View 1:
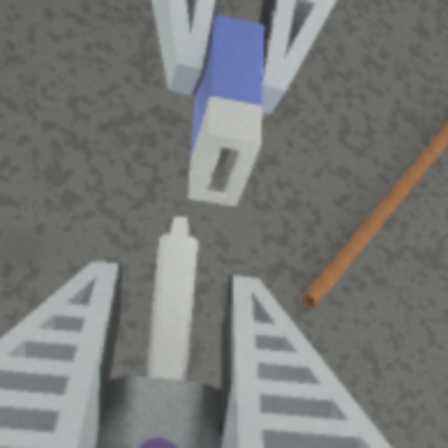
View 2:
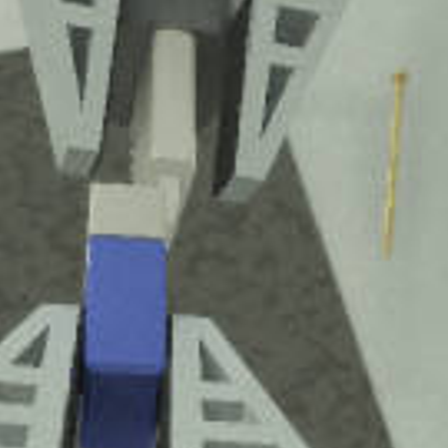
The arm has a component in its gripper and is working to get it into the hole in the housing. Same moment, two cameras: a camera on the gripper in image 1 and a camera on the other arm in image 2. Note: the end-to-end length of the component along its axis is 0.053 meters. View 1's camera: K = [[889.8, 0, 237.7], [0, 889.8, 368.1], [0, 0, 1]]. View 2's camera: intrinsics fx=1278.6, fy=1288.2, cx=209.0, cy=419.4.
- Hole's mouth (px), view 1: [222, 172]
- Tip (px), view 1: [179, 230]
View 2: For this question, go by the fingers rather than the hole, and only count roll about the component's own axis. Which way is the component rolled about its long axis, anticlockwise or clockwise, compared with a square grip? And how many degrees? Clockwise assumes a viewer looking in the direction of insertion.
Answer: 0°
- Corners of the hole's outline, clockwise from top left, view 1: [221, 148], [239, 151], [223, 194], [207, 191]
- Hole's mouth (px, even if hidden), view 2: [123, 234]
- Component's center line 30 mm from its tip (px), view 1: [162, 408]
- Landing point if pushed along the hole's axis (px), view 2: [159, 283]
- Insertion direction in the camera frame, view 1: [0.03, -0.90, 0.42]
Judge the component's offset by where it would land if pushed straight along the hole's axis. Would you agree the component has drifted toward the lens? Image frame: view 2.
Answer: No
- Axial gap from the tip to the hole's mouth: 6.1 mm
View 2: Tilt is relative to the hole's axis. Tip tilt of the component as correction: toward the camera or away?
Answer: As correction, the tip should be tilted 2° away from the camera.
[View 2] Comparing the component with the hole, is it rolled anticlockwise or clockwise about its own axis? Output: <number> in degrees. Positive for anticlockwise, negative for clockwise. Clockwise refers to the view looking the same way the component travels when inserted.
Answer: 7
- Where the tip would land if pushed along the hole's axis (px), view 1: [181, 198]
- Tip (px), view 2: [159, 243]
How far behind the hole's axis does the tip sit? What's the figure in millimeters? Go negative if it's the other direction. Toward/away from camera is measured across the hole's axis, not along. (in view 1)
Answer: 7.5
